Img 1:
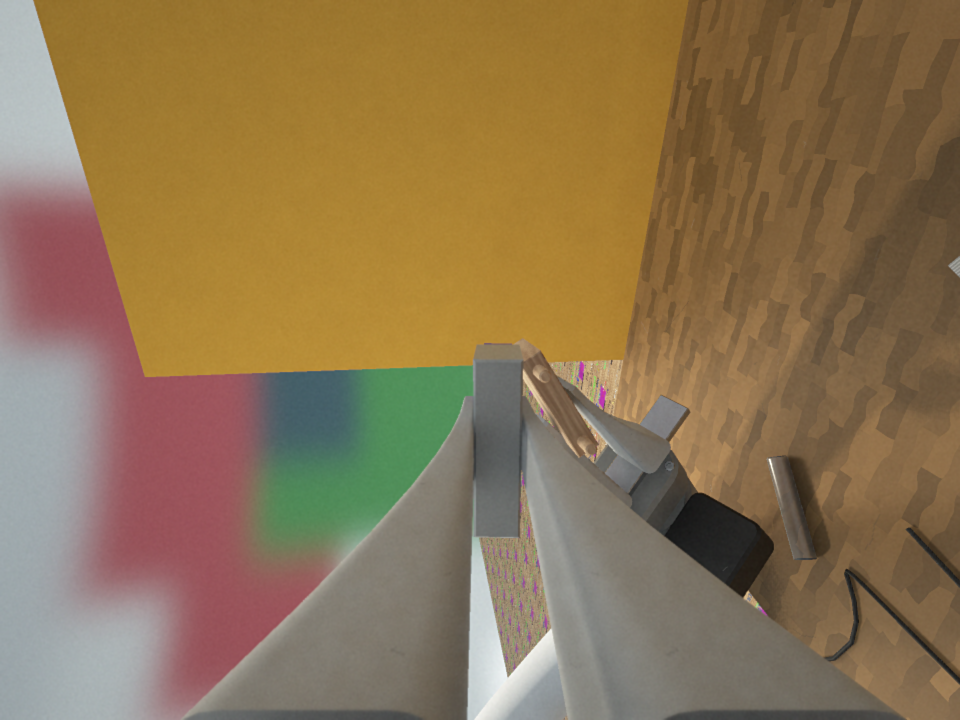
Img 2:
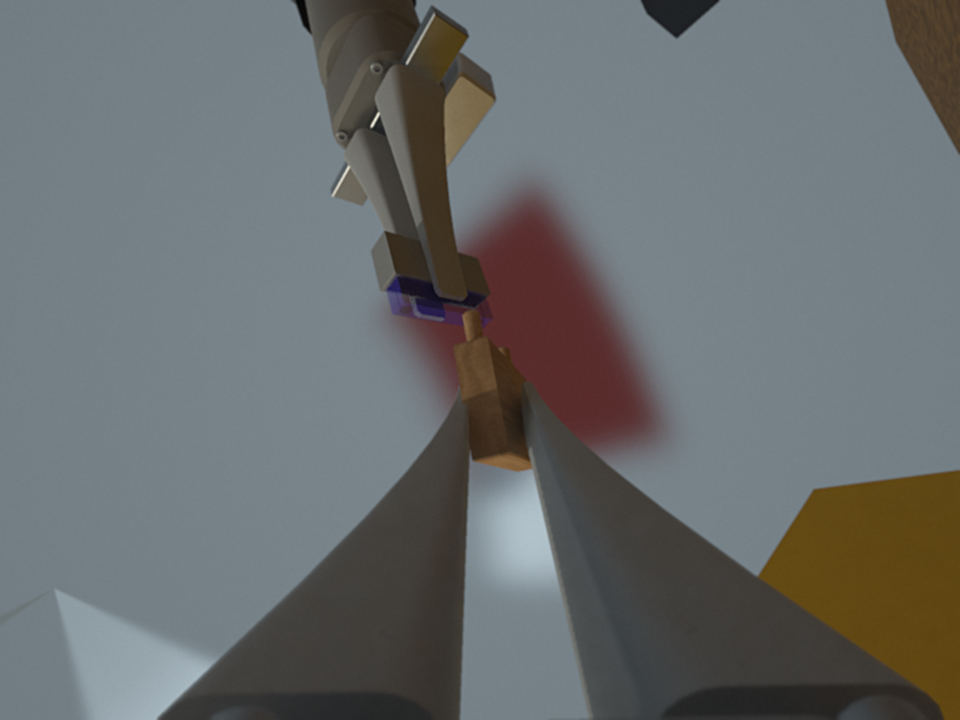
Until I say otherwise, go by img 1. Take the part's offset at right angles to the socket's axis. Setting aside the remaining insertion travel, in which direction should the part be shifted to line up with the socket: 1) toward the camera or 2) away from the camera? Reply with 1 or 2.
1
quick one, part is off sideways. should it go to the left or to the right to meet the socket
to the left
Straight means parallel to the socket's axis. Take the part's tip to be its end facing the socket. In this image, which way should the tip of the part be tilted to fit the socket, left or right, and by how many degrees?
Left, 10 degrees
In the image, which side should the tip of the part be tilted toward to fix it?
Left
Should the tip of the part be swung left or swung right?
It should be swung left.
